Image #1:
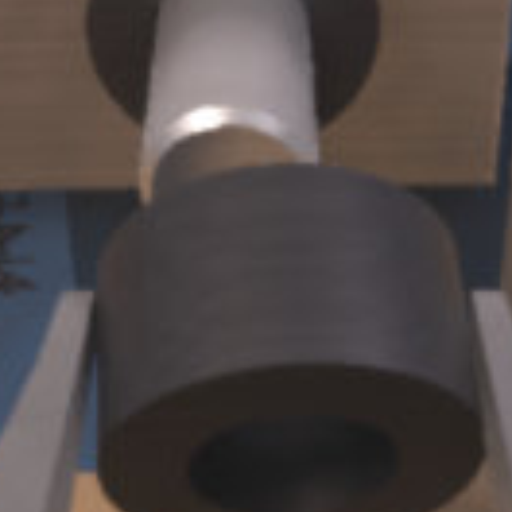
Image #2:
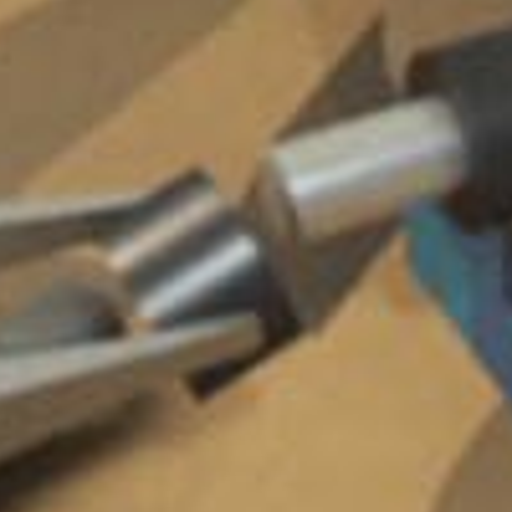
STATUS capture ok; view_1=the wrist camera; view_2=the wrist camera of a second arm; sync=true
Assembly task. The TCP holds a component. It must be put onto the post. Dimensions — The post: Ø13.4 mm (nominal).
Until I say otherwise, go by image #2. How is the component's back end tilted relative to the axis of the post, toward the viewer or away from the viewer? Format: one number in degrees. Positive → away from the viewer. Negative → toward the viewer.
8.0
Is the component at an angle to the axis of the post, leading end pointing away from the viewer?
no
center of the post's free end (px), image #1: (229, 191)
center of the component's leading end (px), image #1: (276, 277)
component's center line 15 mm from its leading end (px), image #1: (292, 457)
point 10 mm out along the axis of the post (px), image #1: (227, 274)
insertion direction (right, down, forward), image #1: [-0.02, -0.62, 0.78]
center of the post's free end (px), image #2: (273, 199)
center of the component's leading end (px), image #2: (250, 251)
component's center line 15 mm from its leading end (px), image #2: (149, 315)
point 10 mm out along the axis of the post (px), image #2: (200, 222)
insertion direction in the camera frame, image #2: [0.89, -0.27, 0.37]
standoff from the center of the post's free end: 4.9 mm
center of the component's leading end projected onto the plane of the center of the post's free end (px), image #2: (286, 239)
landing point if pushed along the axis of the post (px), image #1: (275, 237)
